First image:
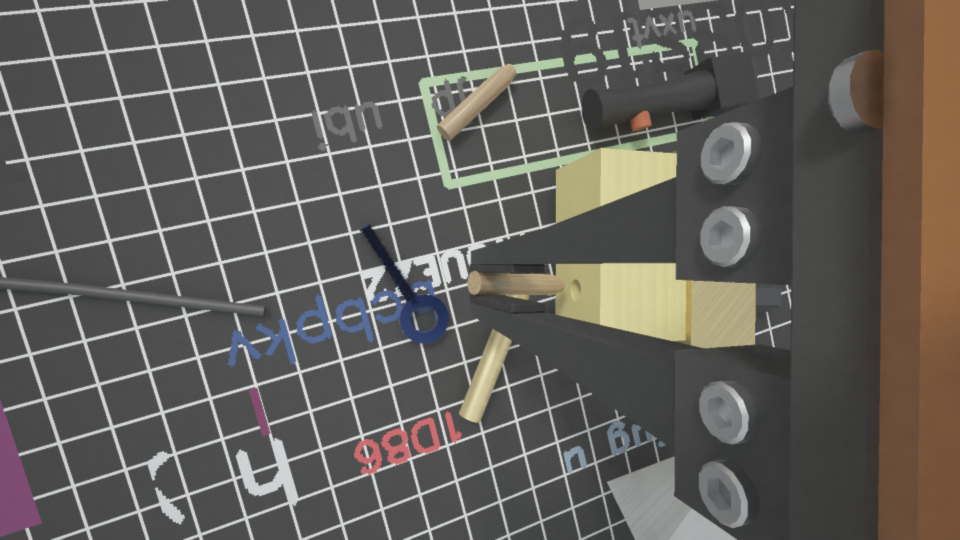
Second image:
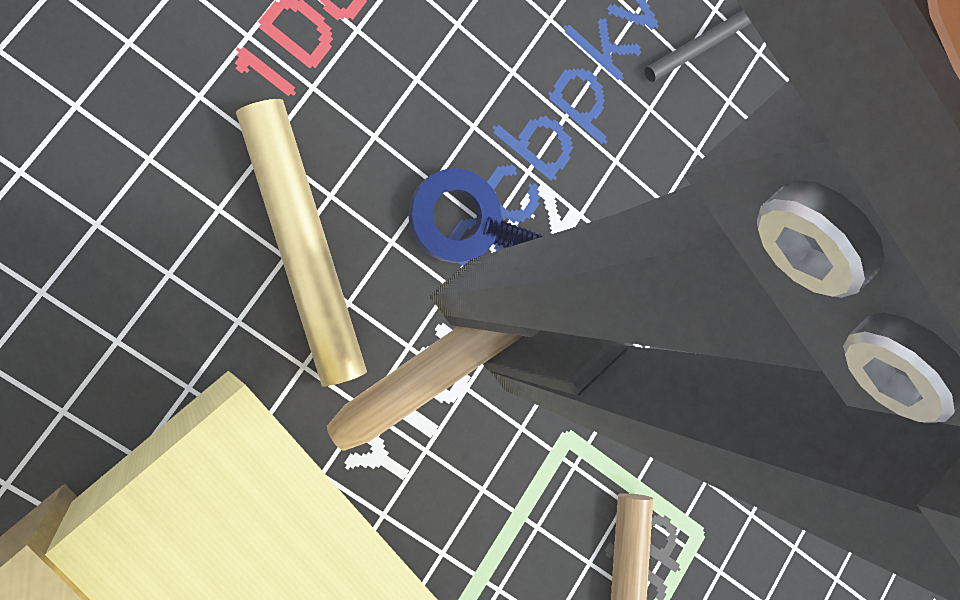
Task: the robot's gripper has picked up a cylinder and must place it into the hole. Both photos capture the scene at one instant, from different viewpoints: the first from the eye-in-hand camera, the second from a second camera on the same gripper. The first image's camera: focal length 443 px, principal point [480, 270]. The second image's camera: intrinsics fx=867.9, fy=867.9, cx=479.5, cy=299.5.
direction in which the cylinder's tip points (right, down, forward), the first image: [0.80, 0.04, 0.59]
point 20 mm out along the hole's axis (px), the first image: [521, 291]
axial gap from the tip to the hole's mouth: 5 mm
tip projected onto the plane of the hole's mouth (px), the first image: [573, 284]
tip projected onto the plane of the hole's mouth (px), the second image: [310, 460]
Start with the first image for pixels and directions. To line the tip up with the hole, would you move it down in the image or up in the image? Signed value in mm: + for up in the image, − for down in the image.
-2
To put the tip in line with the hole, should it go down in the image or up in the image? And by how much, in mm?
2 mm down
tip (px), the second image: [336, 437]
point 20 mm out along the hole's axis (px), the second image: [400, 367]
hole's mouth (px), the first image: [575, 290]
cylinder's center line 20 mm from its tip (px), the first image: [516, 284]
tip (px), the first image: [559, 285]
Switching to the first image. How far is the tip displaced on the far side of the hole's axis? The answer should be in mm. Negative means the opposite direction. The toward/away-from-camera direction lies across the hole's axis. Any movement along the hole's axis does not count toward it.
1
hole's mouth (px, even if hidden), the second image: [304, 453]
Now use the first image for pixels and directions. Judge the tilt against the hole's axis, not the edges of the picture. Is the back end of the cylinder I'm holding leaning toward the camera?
Yes.
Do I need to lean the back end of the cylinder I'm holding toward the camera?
No.
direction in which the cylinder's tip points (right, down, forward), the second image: [-0.82, 0.57, 0.08]
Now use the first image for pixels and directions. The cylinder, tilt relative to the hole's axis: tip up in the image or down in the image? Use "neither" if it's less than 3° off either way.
neither
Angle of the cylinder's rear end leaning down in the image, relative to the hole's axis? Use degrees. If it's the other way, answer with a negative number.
-1
